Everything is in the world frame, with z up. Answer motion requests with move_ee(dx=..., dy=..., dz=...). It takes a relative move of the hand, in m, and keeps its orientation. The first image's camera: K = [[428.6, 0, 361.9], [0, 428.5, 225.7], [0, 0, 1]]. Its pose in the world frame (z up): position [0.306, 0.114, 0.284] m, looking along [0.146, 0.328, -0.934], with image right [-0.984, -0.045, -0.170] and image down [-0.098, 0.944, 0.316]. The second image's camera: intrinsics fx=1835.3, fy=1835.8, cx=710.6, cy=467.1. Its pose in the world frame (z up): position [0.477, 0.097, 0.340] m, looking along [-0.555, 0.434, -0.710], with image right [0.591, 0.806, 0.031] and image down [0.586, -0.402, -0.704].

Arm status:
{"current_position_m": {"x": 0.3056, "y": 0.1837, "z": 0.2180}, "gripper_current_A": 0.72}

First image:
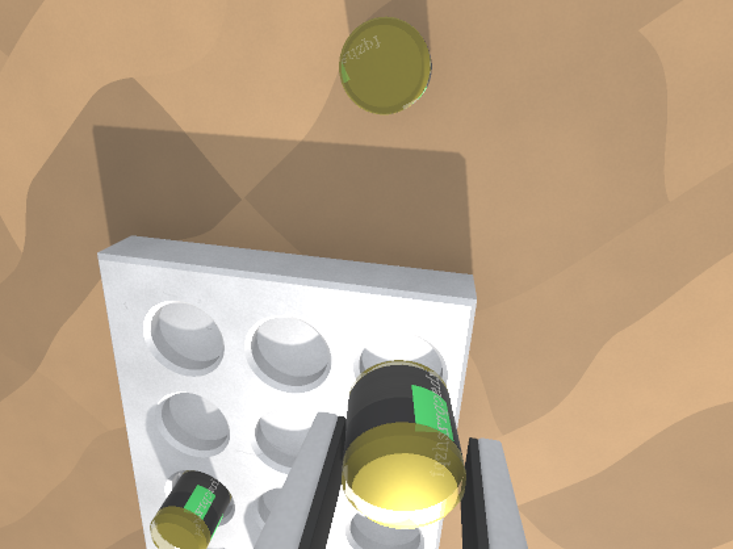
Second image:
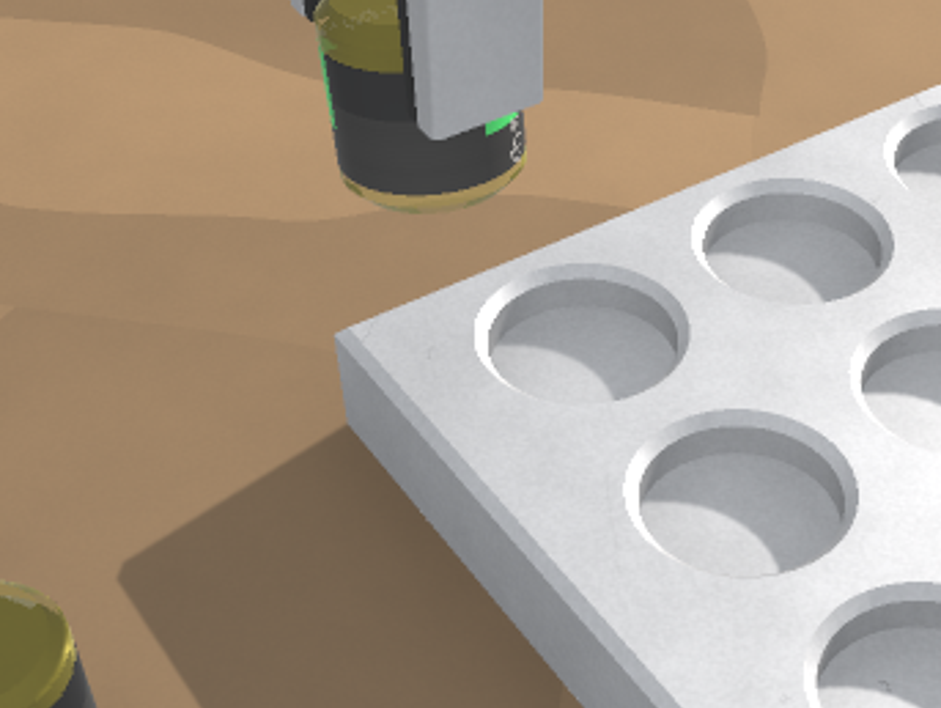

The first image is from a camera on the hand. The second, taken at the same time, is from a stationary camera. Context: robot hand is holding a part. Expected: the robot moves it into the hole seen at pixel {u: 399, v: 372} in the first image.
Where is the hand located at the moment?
{"x": 0.3056, "y": 0.1837, "z": 0.2180}
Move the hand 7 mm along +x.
move_ee(dx=0.0070, dy=0.0000, dz=0.0000)
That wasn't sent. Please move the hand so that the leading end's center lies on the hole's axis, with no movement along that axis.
move_ee(dx=0.0013, dy=0.0204, dz=0.0000)
